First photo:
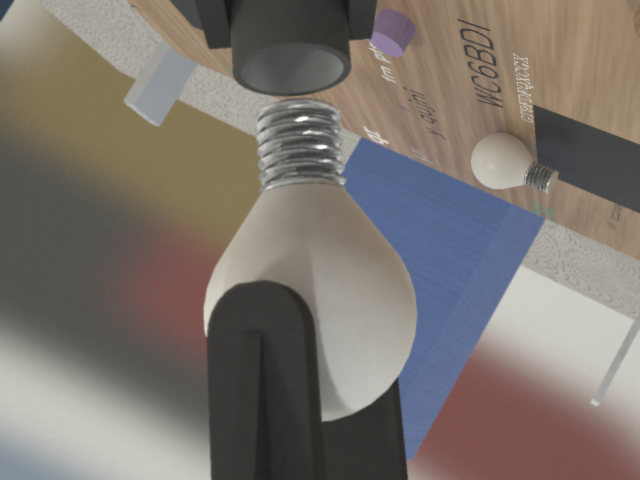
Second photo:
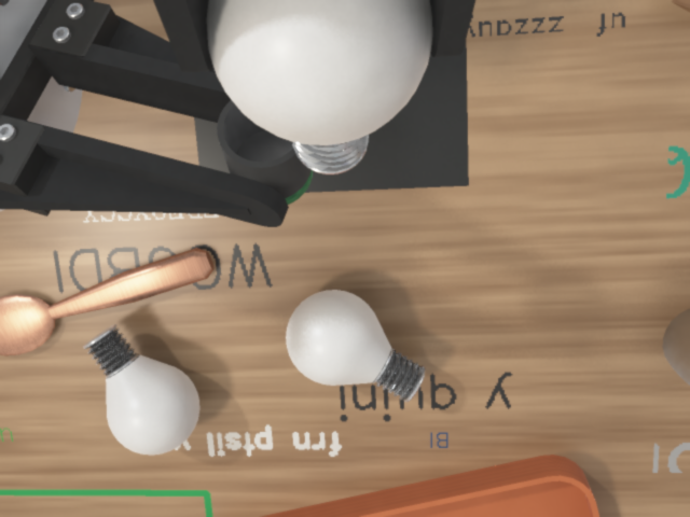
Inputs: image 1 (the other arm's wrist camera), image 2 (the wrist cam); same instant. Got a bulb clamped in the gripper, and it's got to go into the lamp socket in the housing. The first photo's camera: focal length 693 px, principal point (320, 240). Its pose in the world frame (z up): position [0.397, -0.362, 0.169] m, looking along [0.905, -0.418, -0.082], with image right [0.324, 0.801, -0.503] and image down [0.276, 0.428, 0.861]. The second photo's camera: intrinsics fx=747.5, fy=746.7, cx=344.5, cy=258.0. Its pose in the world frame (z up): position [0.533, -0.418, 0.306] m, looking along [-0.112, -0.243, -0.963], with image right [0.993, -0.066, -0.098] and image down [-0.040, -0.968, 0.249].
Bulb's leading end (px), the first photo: (298, 114)
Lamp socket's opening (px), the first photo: (292, 72)
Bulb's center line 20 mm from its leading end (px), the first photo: (304, 212)
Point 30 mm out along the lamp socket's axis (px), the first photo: (303, 239)
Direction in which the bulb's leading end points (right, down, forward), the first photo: [-0.06, -0.97, 0.22]
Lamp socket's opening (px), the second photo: (262, 126)
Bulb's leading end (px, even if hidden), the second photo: (331, 142)
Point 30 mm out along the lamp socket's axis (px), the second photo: (244, 46)
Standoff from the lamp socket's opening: 1 mm
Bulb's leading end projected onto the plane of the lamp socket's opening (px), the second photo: (331, 145)
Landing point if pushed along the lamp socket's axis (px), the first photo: (298, 108)

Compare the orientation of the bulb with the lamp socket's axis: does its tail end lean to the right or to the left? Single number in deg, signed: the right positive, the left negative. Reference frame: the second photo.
-1

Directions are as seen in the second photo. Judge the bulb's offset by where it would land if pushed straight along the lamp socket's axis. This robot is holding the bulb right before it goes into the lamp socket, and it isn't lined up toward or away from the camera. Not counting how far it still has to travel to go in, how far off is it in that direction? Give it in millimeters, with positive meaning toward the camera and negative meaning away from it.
+7 mm

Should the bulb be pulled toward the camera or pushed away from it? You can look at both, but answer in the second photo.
pushed

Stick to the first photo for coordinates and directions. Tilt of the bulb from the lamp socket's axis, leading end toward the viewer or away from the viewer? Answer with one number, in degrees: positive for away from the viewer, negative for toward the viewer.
+1
